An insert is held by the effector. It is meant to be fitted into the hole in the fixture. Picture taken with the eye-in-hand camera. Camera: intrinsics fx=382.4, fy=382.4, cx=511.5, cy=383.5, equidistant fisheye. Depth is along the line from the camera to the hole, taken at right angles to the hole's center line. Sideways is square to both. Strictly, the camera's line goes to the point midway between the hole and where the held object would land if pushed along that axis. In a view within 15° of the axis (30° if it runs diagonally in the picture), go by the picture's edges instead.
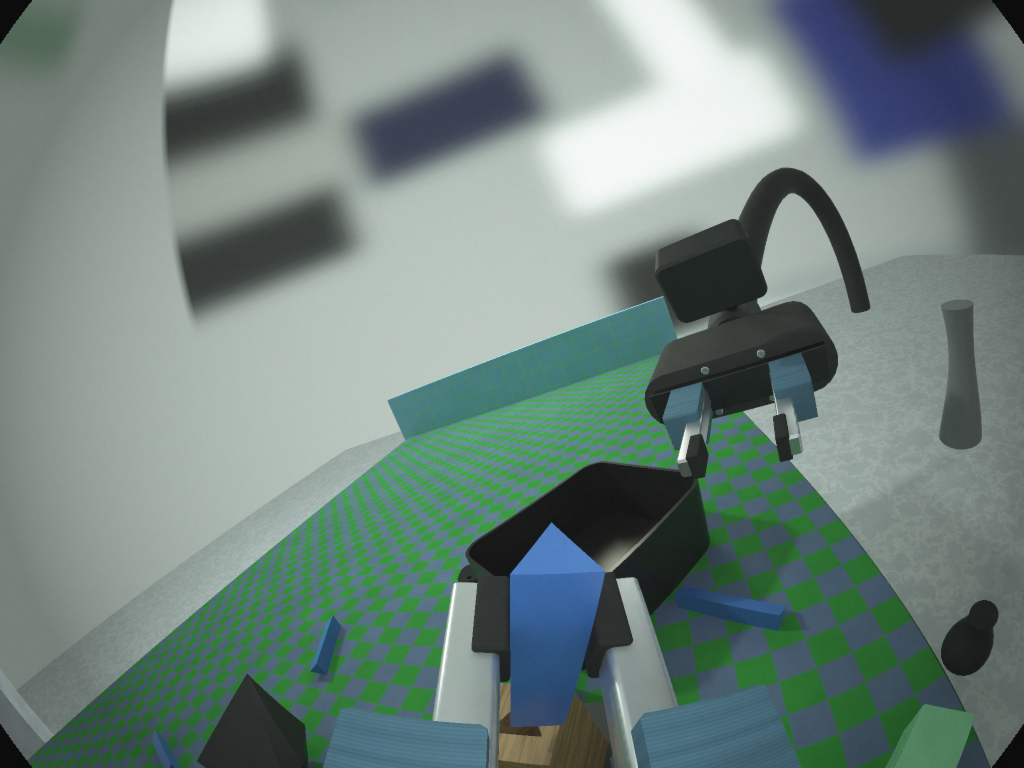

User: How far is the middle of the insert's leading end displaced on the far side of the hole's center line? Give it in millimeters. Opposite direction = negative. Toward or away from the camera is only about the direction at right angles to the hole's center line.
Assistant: -5.6
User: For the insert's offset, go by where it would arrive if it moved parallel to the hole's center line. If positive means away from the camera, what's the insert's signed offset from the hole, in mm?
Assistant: -5.6 mm
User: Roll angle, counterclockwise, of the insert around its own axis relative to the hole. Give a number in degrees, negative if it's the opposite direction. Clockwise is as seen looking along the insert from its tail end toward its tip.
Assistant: 16
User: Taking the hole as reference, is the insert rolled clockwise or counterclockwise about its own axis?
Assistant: Counterclockwise
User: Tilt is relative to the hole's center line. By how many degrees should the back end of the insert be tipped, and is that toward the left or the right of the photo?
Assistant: 14°, toward the left.
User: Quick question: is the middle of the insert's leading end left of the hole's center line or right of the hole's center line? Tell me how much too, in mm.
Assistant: Right, 5.3 mm
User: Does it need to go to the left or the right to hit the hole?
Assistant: left
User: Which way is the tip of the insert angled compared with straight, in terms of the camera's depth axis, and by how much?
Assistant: Away from the camera, 19°
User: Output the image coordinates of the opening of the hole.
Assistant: (518, 720)
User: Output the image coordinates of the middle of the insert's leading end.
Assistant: (537, 713)
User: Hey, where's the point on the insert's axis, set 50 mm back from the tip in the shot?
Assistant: (550, 611)
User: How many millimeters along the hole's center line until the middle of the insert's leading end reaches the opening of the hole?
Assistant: 5.7 mm
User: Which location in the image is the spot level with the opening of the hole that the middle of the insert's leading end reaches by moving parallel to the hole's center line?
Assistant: (544, 722)
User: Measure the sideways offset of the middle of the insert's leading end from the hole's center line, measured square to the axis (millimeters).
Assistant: 7.7 mm
